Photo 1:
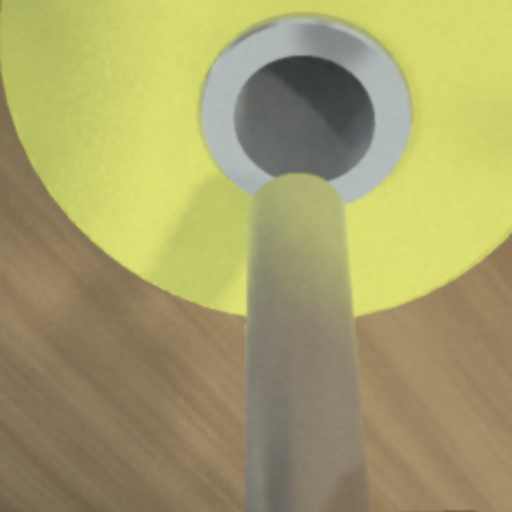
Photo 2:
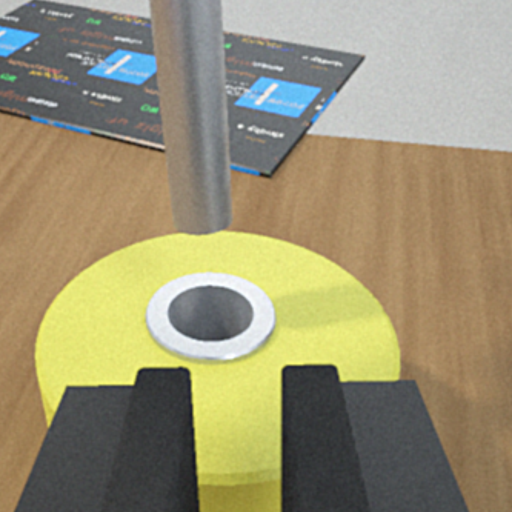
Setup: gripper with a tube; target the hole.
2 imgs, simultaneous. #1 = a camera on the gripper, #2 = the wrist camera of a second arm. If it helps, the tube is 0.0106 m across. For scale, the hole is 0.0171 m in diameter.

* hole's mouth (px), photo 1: [303, 122]
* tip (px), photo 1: [296, 215]
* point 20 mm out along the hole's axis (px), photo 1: [282, 218]
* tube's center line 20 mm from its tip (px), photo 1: [300, 337]
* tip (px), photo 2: [202, 221]
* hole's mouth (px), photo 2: [210, 312]
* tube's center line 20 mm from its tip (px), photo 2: [193, 107]
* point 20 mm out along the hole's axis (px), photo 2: [212, 226]
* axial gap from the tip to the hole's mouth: 20.8 mm
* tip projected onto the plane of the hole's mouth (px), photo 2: [201, 310]
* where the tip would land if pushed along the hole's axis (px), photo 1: [317, 115]
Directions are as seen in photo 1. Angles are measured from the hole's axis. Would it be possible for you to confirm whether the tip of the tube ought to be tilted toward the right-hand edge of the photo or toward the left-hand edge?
It ought to be tilted toward the right-hand edge.
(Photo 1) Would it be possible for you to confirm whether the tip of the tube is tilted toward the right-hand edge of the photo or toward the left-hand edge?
It is tilted toward the left-hand edge.
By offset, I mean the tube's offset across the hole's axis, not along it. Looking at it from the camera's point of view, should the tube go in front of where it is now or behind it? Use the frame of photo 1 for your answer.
behind
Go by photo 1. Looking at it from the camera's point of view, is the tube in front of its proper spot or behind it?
front
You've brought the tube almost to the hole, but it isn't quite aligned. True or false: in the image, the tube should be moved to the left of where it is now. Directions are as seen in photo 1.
True
